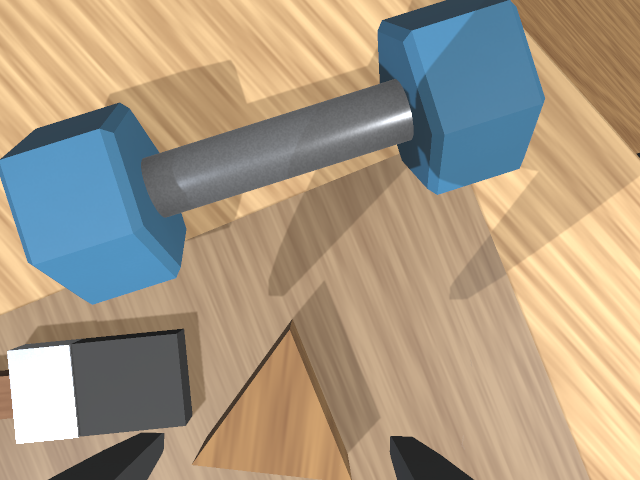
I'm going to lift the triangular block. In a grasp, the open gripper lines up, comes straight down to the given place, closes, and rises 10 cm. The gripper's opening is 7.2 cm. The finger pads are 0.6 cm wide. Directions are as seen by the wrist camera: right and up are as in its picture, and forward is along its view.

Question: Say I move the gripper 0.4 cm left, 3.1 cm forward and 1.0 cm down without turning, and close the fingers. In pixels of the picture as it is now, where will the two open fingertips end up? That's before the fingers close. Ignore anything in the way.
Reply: [180, 435] and [368, 438]

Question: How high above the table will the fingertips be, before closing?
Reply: 3.3 cm

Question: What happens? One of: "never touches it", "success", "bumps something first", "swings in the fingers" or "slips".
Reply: never touches it
